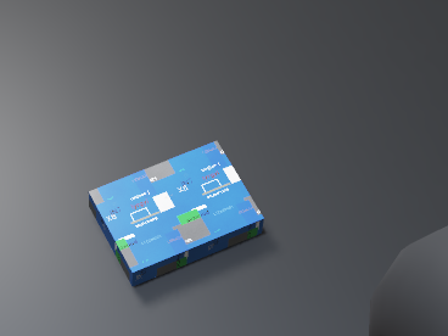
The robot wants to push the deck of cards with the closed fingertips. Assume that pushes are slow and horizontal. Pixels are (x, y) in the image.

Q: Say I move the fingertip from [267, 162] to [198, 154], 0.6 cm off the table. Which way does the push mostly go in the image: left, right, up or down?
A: left

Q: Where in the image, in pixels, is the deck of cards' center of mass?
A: [175, 212]

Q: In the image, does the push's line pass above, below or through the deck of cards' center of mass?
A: Above it

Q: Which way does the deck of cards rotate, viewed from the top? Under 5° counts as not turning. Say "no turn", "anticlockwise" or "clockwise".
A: anticlockwise
